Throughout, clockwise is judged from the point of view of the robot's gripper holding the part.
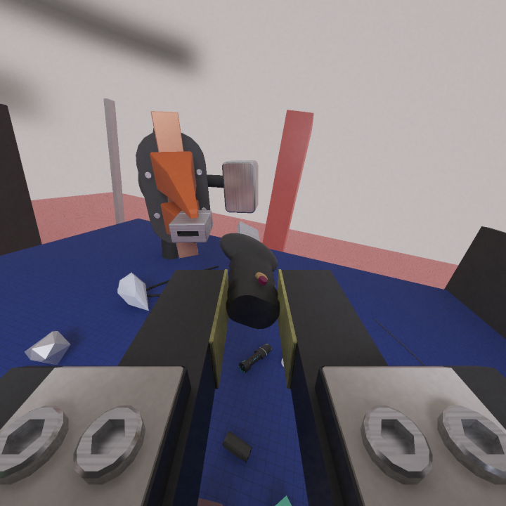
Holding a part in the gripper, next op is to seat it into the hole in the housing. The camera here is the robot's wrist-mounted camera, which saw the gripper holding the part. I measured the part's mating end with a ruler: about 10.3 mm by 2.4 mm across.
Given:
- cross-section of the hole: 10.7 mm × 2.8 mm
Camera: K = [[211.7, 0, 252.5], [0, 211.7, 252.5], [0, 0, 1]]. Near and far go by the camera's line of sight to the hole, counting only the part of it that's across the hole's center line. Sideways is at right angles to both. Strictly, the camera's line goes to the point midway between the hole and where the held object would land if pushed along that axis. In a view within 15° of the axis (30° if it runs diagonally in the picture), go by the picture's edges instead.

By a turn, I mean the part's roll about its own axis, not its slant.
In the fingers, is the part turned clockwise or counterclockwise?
clockwise
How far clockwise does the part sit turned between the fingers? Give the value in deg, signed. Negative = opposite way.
+29.1
